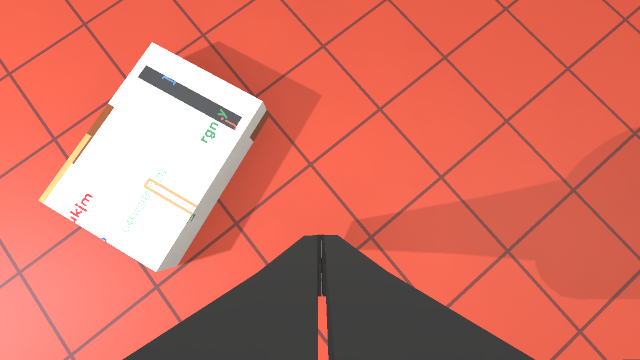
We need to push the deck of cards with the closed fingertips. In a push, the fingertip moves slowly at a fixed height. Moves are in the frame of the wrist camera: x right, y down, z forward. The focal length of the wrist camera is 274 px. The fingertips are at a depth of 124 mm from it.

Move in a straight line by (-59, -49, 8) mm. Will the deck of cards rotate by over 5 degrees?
Yes

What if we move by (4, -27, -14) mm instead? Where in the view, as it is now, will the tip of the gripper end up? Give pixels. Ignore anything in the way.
(330, 187)

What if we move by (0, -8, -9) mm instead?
(321, 232)
